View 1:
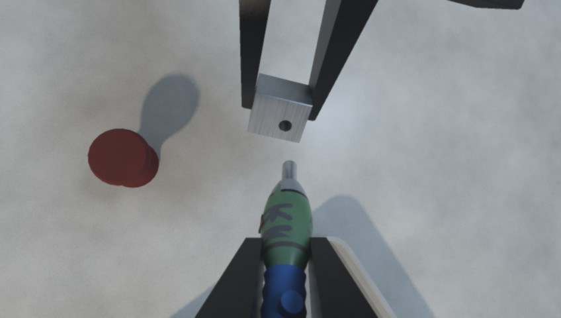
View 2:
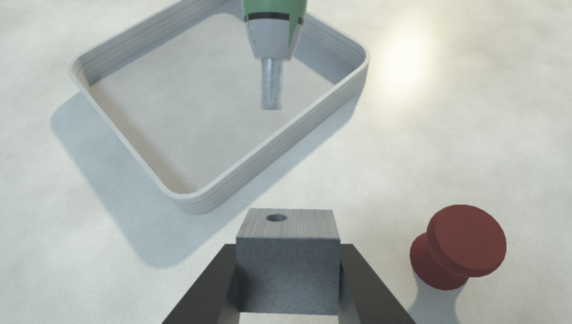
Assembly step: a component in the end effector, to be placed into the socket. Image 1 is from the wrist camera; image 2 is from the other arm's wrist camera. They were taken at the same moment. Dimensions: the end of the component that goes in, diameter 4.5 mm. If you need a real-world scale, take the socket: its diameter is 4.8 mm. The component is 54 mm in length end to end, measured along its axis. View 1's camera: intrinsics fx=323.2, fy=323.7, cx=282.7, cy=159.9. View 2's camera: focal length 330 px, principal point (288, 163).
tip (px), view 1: (289, 165)
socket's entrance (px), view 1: (285, 126)
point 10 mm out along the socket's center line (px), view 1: (285, 141)
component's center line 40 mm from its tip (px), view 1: (284, 288)
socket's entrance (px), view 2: (276, 217)
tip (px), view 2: (270, 109)
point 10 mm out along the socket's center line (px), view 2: (276, 173)
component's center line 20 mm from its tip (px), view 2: (274, 4)
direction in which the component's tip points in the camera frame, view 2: [-0.04, 0.98, 0.19]
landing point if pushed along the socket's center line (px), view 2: (271, 219)
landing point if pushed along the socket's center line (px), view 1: (289, 124)

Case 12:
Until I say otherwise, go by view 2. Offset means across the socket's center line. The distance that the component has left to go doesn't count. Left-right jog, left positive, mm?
-1.2 mm

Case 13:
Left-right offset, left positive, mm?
1.2 mm

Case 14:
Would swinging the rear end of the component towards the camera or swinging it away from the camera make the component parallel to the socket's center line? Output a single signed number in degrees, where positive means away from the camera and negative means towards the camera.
-1

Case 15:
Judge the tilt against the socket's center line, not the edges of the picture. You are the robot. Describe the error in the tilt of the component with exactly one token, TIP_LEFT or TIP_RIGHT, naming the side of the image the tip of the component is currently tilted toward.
TIP_LEFT

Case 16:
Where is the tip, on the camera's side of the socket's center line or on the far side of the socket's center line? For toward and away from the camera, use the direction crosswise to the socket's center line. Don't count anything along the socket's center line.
camera's side
